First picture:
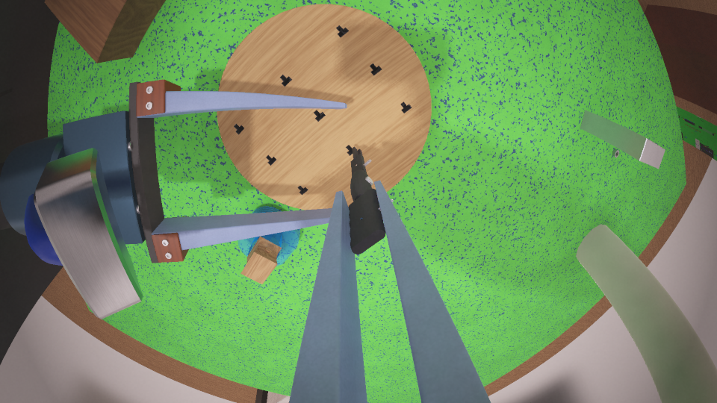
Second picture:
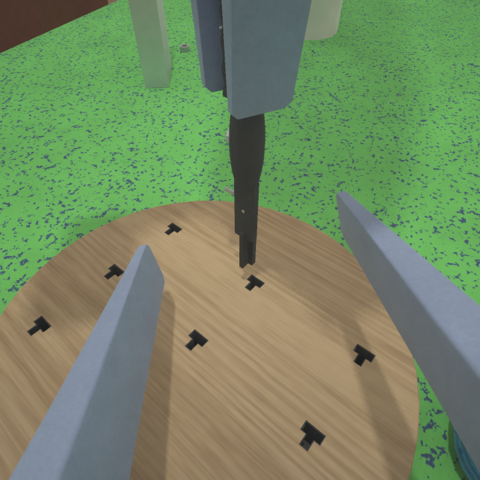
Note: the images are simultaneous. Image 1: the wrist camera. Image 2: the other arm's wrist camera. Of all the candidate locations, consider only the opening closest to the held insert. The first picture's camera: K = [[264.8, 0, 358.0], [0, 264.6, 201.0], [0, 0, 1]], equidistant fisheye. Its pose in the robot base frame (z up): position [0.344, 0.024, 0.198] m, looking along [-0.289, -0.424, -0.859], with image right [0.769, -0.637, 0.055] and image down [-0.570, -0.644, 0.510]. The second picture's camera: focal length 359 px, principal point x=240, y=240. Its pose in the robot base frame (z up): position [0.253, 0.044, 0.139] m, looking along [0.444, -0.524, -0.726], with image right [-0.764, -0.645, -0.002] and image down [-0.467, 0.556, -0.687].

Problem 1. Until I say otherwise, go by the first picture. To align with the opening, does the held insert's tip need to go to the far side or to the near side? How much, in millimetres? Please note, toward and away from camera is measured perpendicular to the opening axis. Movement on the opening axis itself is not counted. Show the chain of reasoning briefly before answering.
The first picture: tip at x=355, y=150, opening at x=350, y=149
The second picture: tip at x=245, y=263, opening at x=252, y=283
Let g be the gap along the axis, d the offset away from the first picture's camera, and s the offset to the right in the first picture
s ≈ 3.6 mm
In the first picture it looks 1.0 mm out along the axis: 0.33 g + 0.94 d - 0.03 s = 1.0
In the second picture it looks 7.9 mm out along the axis: 0.59 g + 0.26 d + 0.76 s = 7.9
Solving: g = 9.7 mm, d = -2.2 mm
=> 2.2 mm to the far side
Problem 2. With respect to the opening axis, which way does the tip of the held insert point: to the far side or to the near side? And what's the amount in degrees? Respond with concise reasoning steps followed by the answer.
If it were straight, the held insert would be seen about 20° from end-on
It's seen about 20° from end-on
Its back end leans 20 - 20 = 0°
=> 0°
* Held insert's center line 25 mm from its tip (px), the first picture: x=357, y=164
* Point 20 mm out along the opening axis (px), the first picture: x=351, y=159
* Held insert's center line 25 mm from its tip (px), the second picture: x=245, y=217
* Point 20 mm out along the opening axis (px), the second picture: x=254, y=251
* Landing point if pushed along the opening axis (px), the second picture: x=245, y=278
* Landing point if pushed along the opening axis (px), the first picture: x=355, y=145
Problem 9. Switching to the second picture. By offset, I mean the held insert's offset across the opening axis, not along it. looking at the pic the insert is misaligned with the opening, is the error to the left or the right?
to the left
